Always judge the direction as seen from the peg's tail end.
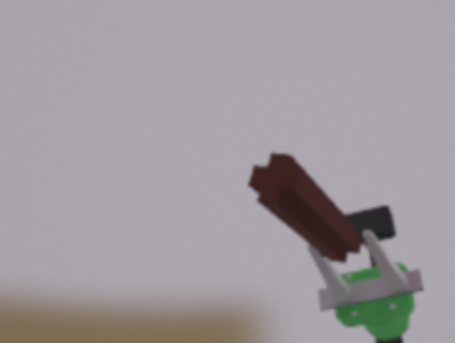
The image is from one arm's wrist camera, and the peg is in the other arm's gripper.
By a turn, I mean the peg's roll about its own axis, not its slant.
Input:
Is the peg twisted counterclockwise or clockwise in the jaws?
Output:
Counterclockwise
